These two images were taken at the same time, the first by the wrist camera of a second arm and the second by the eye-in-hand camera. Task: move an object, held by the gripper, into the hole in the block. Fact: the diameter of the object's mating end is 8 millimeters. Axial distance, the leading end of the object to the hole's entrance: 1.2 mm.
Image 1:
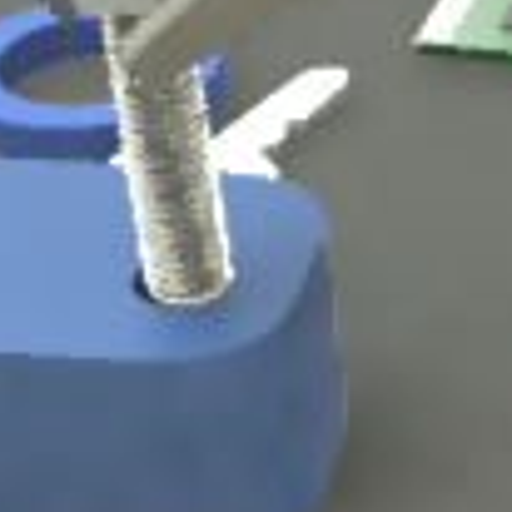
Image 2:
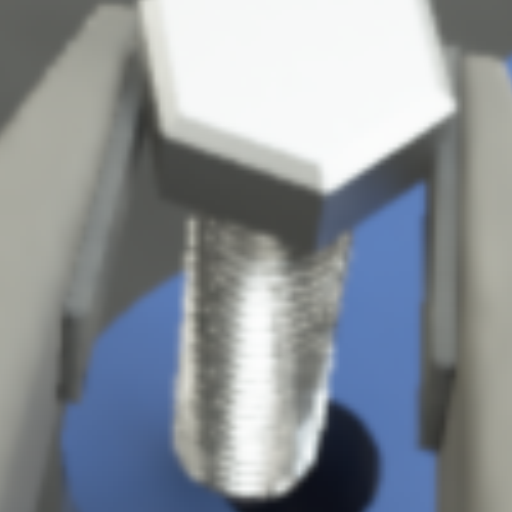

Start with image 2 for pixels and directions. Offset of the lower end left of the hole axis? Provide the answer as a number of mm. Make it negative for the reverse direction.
+3.2
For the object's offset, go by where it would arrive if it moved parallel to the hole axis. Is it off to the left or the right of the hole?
left
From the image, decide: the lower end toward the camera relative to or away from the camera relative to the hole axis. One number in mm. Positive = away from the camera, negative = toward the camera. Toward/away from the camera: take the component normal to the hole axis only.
+0.4
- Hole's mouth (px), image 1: [180, 279]
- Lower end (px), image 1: [190, 284]
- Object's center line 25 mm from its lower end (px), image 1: [150, 43]
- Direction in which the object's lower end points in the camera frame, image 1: [0.01, 0.73, 0.68]
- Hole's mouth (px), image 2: [298, 464]
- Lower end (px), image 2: [244, 439]
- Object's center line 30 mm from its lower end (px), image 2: [285, 130]
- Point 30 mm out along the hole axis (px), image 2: [352, 164]
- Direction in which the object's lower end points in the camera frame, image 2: [-0.12, 0.58, 0.81]
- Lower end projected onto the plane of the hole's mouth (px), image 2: [242, 449]
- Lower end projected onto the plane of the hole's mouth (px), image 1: [192, 295]
